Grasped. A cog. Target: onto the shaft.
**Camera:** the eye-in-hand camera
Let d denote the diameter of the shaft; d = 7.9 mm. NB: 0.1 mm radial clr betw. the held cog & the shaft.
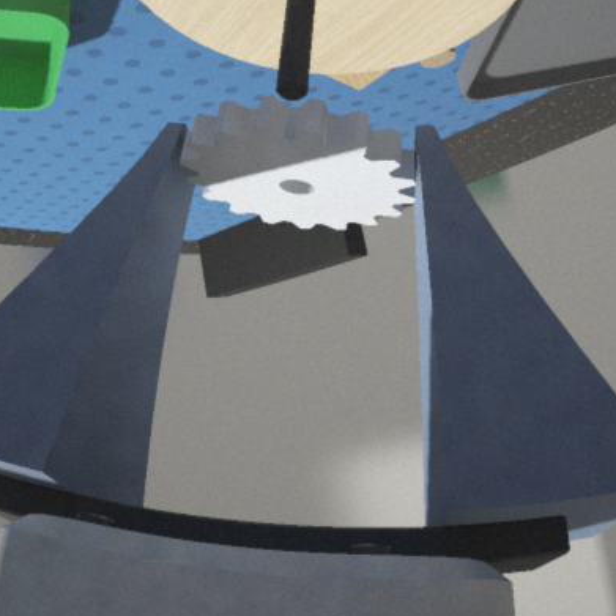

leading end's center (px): (300, 158)
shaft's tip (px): (291, 95)
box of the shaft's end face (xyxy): [280, 88, 302, 101]
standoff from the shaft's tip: 16 mm
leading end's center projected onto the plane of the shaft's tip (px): (305, 99)
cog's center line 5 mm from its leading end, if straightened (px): (299, 178)
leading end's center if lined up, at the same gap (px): (286, 155)
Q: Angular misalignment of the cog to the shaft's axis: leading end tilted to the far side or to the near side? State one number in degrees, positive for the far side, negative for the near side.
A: -0.8
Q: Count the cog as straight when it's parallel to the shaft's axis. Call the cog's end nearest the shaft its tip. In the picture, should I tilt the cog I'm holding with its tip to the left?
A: Yes
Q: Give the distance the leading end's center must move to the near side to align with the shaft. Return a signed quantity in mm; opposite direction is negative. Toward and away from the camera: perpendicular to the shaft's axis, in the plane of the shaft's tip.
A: 1
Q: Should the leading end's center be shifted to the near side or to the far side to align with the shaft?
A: near side
